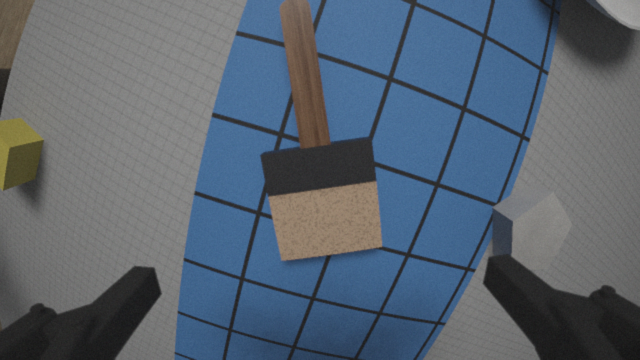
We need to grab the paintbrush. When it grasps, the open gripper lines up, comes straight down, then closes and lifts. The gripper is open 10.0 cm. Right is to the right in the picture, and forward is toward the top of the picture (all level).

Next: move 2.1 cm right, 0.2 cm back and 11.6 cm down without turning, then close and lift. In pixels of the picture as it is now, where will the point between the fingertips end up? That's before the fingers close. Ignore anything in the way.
(351, 185)

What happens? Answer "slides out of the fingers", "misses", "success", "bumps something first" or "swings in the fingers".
bumps something first

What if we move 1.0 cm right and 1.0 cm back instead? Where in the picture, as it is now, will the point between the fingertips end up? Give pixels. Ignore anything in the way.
(356, 312)

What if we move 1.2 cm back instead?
(322, 319)
